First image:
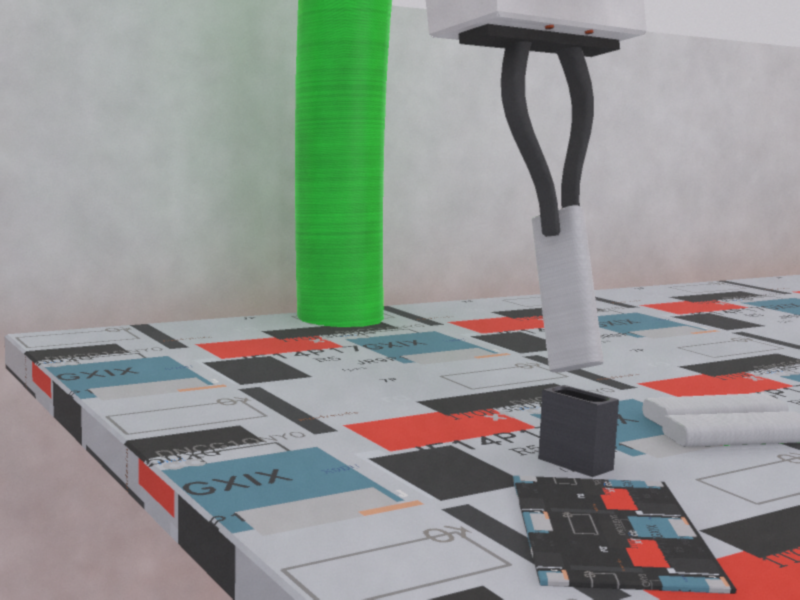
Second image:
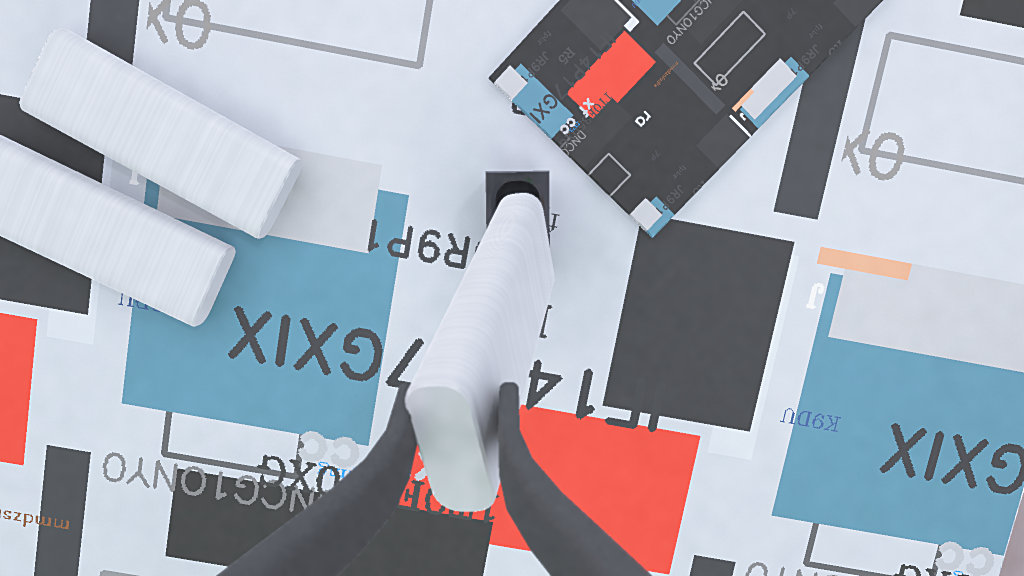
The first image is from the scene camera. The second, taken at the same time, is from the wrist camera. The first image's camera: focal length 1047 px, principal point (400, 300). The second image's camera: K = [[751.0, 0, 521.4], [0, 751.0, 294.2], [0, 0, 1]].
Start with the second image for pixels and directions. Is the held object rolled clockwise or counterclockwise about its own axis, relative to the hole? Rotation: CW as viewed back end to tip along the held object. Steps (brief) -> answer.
Across its tip, its midline runs from (507, 245) to (547, 241)
Matched to the hole, that would run from (507, 242) to (547, 244)
So it's rolled about 8° counterclockwise
Answer: Counterclockwise

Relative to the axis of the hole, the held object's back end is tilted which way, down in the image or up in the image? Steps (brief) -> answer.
Tip at (527, 243)
50 mm back along its center line: (491, 341)
If it were straight, that would be at (531, 261)
The difference has a component of 83.1 px down in the image
At about 4.54 px/mm, that's 83.1 / 4.54 = 18.3 mm
Its back end leans asin(18.3 / 50) = 21° that way, so its tip points up in the image
Answer: Down

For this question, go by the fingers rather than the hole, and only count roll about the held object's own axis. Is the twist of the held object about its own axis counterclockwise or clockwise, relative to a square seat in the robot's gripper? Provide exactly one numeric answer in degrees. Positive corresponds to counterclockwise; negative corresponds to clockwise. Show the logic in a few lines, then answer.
Across its tip, its midline runs from (507, 245) to (547, 241)
Square in the fingers, that would run from (507, 241) to (547, 244)
So it's rolled about 10° counterclockwise
Answer: 10

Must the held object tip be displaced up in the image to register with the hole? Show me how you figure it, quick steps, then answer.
Tip at (527, 243), hole at (518, 233)
Gap along the axis ≈ 14.5 mm
Pushed straight in, it lands at (526, 239)
Its miss has a component of 6.1 px down in the image
Scale that way ≈ 3.36 px/mm
Offset = 6.1 / 3.36 = 1.8 mm
Answer: Yes

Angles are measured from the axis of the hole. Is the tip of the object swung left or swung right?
It's swung right.
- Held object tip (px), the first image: (576, 367)
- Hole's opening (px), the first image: (580, 394)
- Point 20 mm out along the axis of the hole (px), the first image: (582, 357)
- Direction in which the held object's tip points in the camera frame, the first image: [0.09, 0.97, -0.22]
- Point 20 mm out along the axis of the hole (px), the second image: (518, 238)
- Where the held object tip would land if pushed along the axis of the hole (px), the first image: (574, 394)
